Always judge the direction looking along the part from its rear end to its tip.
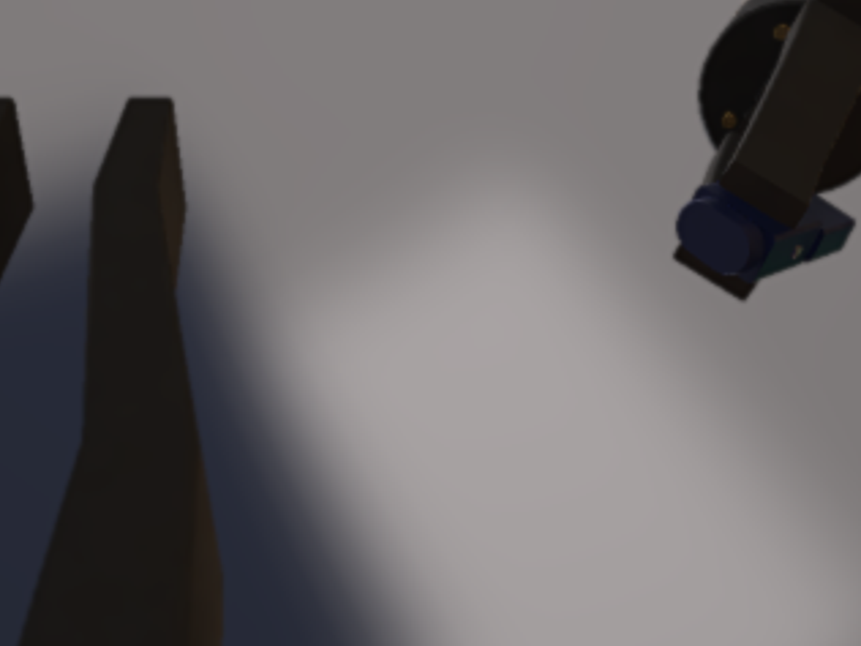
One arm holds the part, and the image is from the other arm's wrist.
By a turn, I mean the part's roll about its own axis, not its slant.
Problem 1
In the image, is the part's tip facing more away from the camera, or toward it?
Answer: Toward
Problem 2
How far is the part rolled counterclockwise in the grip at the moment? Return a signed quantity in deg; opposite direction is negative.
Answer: -6
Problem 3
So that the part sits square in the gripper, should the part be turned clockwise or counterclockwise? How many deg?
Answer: 6° counterclockwise
